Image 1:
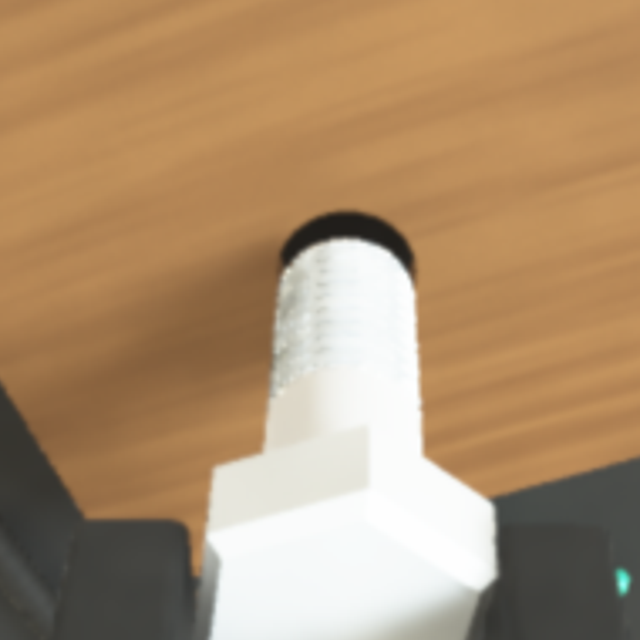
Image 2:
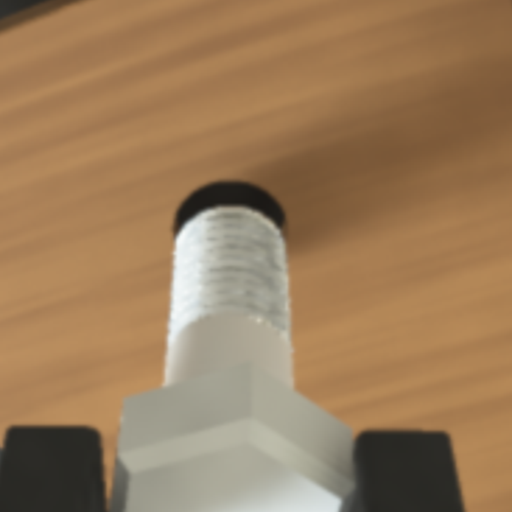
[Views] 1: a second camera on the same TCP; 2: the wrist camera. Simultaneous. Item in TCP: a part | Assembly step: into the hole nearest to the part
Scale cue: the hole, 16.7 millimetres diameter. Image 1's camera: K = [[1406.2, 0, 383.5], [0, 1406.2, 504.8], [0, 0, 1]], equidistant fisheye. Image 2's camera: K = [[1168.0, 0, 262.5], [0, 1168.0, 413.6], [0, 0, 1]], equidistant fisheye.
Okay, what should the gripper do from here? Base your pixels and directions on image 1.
It's lined up and straight, so slide it straight in.
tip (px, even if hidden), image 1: [345, 295]
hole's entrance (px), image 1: [346, 271]
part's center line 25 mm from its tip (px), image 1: [343, 425]
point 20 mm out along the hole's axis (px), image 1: [345, 367]
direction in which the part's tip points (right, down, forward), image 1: [-0.01, -0.65, 0.76]
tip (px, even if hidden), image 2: [230, 252]
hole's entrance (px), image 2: [230, 230]
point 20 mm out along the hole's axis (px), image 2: [228, 310]
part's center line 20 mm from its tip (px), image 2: [229, 336]
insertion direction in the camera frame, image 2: [-0.01, -0.65, 0.76]
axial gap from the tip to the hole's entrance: 5.6 mm
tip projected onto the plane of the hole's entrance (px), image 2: [231, 231]
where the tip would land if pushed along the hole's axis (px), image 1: [345, 270]
